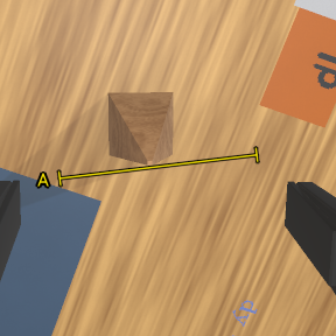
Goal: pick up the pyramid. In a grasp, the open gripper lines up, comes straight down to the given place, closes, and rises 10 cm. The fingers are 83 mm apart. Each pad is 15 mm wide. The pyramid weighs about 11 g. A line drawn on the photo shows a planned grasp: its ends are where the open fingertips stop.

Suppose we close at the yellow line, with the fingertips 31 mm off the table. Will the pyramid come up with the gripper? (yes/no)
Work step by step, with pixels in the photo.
Open fingertips: (59, 178) and (256, 154)
Way in: clear.
The fingers overlap it by 16 mm from their tips.
Width at the pads: 13 mm
Once gripped, the pads press on it about 15° from head-on.
Weight: about 11 g
Center of mass: (142, 132), 5 mm horizontally from the middle of where it's gripped
The pads can hold that.
Answer: yes
